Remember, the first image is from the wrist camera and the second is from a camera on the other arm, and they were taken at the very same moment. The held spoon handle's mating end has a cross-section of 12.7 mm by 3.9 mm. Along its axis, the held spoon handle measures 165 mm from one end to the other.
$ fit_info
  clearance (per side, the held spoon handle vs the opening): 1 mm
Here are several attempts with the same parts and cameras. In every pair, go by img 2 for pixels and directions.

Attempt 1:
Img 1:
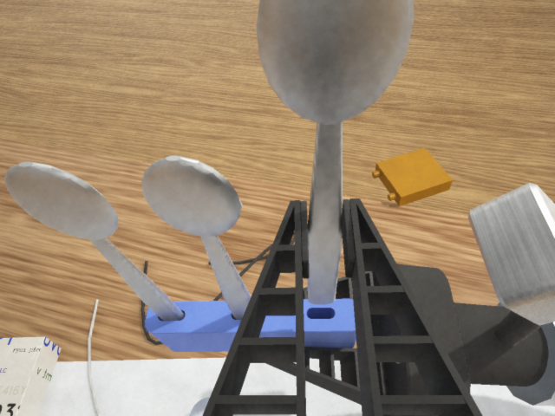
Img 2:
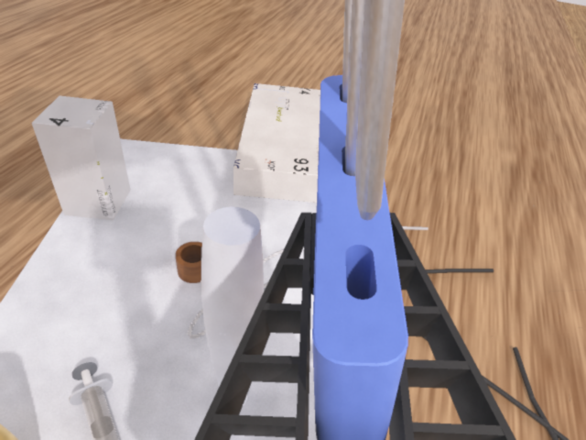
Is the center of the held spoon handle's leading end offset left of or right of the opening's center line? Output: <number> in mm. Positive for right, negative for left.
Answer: 0.0
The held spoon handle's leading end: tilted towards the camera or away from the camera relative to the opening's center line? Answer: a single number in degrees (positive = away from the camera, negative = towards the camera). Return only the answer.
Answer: 0
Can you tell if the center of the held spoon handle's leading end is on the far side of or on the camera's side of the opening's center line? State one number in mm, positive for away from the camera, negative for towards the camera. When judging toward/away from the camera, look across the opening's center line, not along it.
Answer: 0.0
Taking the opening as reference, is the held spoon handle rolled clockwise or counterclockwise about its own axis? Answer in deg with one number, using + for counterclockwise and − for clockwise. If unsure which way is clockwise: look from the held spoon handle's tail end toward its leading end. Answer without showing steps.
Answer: 0
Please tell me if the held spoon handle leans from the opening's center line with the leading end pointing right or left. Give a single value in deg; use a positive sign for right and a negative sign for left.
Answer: 0
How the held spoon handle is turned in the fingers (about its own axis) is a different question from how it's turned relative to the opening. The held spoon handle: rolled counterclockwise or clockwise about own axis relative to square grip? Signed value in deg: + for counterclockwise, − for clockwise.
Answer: 0

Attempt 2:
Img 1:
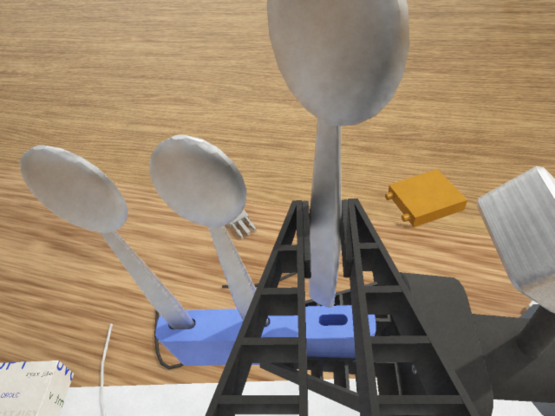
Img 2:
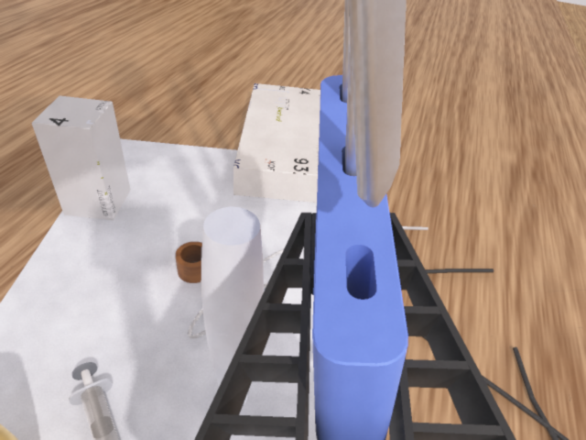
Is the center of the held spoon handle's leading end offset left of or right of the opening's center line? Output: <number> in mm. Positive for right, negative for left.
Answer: +2.1
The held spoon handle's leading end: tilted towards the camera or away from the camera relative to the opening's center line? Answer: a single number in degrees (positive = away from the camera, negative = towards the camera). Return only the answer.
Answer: +3
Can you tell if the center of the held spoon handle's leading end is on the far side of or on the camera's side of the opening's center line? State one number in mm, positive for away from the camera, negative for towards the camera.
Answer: +5.6
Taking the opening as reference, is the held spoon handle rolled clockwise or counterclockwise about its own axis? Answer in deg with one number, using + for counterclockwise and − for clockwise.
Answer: -29
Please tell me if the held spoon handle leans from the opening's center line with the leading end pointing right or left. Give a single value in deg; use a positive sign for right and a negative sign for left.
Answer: +5
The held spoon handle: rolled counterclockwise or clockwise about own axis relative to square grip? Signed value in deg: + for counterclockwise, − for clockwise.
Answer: -29
